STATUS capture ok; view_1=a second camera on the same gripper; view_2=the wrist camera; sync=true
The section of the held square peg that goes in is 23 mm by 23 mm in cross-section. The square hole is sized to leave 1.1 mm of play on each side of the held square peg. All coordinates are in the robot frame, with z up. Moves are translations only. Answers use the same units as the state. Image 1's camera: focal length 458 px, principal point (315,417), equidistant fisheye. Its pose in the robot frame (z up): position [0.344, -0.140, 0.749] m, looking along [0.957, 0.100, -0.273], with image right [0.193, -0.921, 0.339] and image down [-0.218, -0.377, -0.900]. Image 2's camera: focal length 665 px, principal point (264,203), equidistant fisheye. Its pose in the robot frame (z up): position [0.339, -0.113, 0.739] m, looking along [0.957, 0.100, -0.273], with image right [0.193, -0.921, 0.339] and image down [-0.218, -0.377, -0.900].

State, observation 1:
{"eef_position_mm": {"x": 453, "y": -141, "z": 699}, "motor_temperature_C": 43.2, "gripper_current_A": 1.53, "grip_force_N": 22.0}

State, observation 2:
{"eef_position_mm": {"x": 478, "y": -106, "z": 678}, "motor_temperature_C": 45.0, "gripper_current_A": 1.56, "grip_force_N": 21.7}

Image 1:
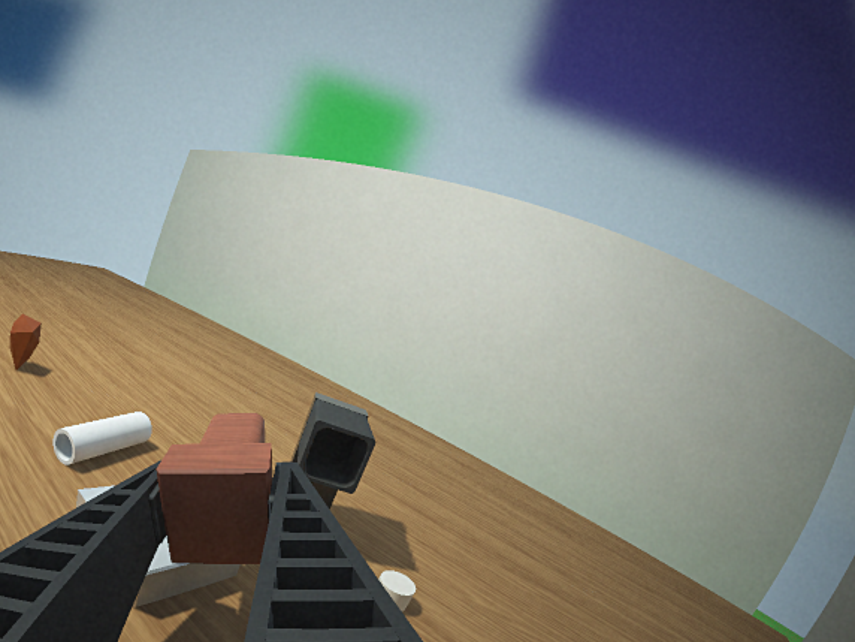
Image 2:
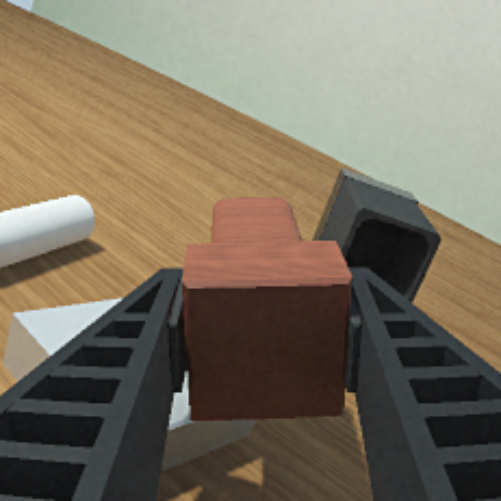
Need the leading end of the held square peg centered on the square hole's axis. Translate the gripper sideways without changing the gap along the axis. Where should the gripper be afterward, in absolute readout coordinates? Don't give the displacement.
{"x": 487, "y": -150, "z": 678}

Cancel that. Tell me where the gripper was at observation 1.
{"x": 453, "y": -141, "z": 699}
